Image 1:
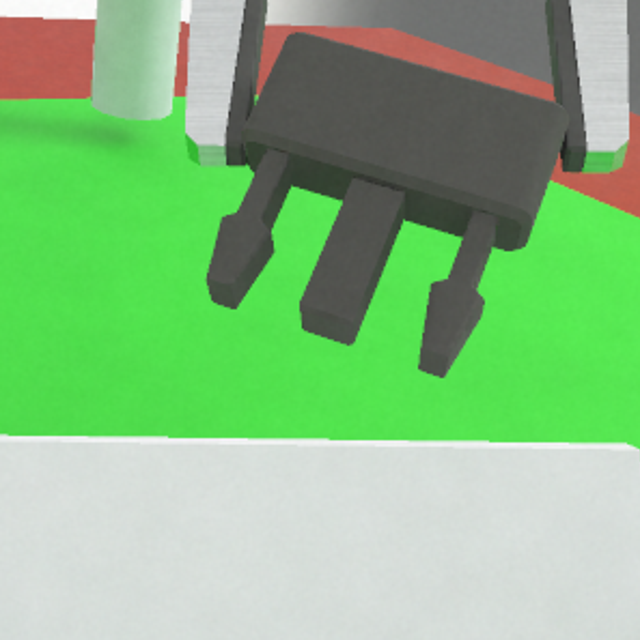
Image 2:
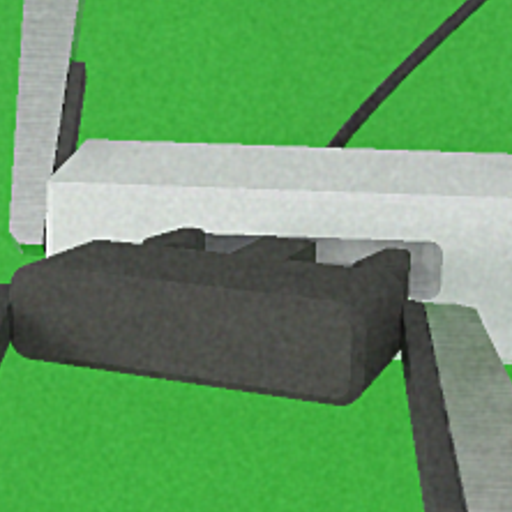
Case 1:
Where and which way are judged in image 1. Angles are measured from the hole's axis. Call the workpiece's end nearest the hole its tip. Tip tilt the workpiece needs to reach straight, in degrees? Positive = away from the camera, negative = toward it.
-4°
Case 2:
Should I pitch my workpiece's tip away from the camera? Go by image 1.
No.
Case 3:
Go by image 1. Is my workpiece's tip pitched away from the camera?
Yes.
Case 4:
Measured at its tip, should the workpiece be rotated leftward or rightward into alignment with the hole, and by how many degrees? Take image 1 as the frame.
Rightward, 19°
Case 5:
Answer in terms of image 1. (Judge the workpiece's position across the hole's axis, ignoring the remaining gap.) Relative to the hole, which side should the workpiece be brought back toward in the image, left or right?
Left
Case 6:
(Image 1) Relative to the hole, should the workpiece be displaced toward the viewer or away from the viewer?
Away from the viewer
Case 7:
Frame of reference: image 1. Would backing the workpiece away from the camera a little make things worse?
No
